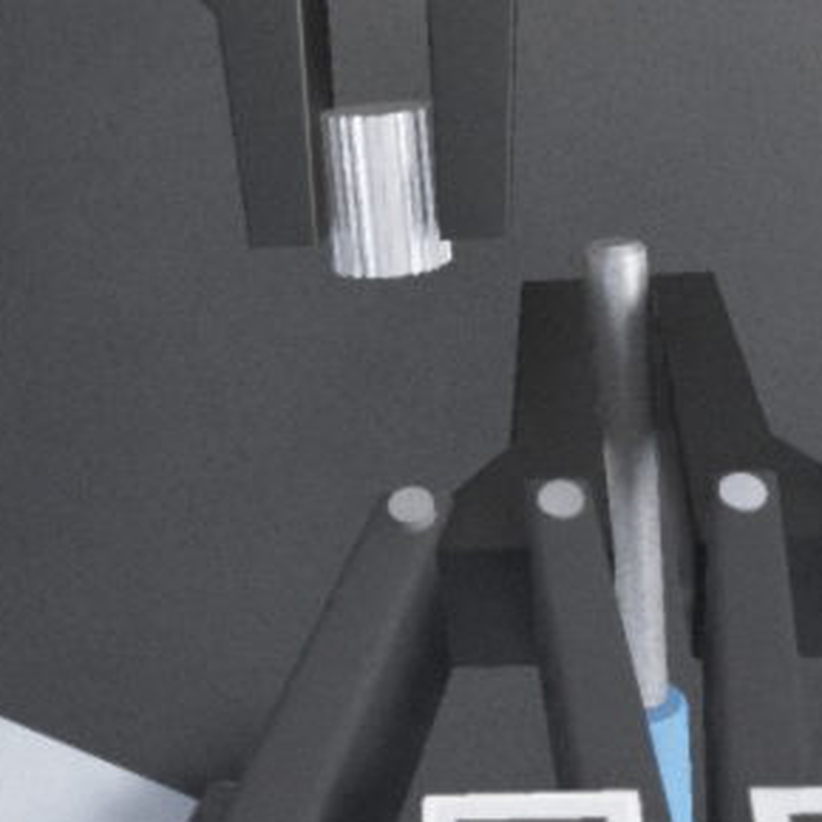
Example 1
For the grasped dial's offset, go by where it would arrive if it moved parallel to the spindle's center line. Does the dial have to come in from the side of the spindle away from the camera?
No
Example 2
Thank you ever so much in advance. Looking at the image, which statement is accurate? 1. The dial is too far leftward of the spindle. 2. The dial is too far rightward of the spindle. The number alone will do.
1
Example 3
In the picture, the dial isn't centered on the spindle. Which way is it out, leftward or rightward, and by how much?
Leftward, 27.8 mm
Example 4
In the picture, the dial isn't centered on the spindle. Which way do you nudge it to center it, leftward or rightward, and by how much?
Rightward, 27.8 mm
